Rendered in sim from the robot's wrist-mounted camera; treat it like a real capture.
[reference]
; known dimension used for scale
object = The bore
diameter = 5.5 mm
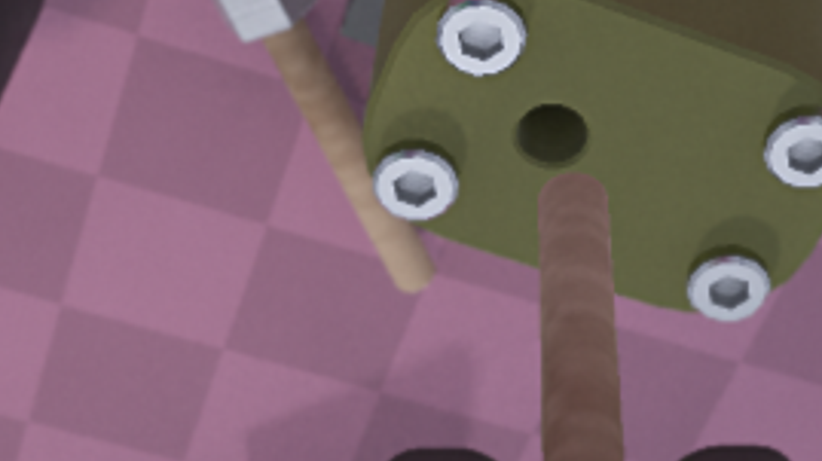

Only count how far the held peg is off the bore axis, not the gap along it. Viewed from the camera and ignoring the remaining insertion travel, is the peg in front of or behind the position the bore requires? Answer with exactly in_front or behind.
in_front

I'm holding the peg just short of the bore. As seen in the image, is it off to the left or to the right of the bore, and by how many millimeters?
To the right, 1.6 mm

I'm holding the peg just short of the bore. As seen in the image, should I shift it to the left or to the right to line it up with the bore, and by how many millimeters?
To the left, 1.6 mm

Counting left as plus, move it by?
1.6 mm
